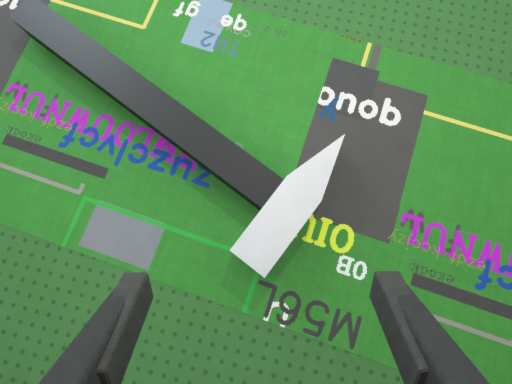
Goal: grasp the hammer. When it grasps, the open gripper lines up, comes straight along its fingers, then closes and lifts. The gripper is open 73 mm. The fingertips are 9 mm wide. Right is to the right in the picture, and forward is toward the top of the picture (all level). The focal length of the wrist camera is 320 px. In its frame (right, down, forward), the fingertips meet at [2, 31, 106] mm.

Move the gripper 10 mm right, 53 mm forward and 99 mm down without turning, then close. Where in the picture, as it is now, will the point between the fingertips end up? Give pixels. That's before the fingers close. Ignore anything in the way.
[275, 189]

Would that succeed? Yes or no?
No

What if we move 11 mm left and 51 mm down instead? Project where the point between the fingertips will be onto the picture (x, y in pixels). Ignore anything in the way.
[238, 275]

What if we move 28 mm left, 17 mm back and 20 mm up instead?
[151, 359]

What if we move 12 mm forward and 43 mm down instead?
[260, 249]

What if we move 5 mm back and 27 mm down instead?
[260, 291]

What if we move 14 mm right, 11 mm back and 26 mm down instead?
[295, 305]

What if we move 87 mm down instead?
[260, 271]

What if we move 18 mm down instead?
[260, 280]

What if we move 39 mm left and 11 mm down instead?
[153, 280]
